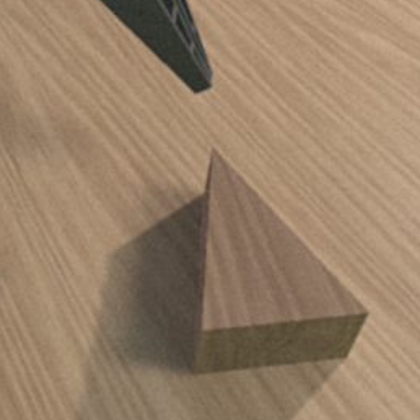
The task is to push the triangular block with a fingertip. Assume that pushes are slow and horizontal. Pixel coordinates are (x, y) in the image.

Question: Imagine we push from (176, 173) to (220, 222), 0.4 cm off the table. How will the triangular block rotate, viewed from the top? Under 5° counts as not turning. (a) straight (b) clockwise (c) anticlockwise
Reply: b
